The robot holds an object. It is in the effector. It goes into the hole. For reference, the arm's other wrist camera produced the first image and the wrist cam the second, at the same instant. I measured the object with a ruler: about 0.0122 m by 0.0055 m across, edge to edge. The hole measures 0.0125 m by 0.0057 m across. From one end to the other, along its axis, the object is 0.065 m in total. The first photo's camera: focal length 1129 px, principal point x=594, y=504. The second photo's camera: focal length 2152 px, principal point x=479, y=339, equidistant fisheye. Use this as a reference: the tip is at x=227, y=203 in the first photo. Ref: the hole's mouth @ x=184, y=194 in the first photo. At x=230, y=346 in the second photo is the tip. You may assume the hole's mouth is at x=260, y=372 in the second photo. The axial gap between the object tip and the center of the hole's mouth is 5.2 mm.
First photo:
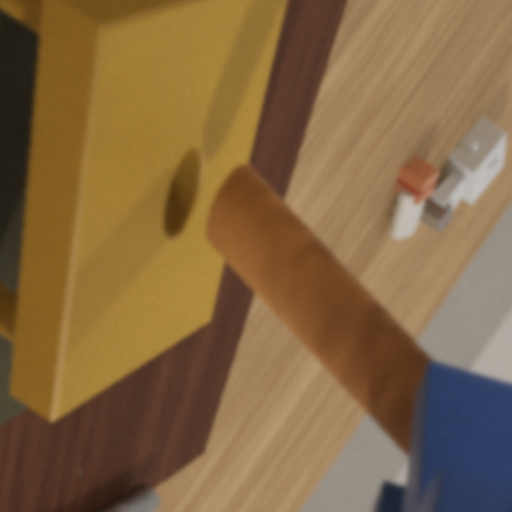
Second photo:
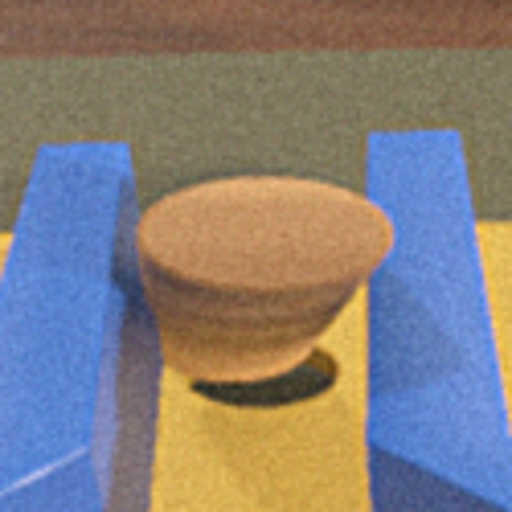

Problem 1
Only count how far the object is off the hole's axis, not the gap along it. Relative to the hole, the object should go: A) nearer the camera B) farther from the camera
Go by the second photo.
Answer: A
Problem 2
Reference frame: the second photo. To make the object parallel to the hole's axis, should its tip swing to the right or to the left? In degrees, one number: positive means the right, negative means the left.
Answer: +3
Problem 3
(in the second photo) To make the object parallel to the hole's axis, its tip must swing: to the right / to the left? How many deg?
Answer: 3° right
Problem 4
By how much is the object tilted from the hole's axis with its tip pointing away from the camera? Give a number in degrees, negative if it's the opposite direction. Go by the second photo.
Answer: +13
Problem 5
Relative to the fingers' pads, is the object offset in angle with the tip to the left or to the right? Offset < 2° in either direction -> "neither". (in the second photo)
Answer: left
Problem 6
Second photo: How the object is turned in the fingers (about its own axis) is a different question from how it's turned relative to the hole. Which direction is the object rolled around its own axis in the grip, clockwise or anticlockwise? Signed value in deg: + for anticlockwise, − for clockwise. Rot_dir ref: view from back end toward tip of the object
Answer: -1
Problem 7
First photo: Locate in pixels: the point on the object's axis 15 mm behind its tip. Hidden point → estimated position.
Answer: x=314, y=295
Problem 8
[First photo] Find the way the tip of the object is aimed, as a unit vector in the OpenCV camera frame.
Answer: [-0.68, -0.72, 0.12]
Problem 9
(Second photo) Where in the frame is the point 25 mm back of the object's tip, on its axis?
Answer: x=239, y=315
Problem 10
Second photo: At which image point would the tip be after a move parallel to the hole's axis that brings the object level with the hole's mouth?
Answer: x=235, y=365
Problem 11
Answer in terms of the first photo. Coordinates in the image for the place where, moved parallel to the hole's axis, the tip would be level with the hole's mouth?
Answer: x=190, y=178
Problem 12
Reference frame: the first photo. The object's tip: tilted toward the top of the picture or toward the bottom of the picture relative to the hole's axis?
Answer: up
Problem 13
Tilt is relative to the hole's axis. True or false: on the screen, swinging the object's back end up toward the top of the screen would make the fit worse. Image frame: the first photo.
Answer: False
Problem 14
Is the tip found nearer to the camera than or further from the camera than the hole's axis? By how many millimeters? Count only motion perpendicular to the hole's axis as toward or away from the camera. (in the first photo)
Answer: 0.8 mm nearer
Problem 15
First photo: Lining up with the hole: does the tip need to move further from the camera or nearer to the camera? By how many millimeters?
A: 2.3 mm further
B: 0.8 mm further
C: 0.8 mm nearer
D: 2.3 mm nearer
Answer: B
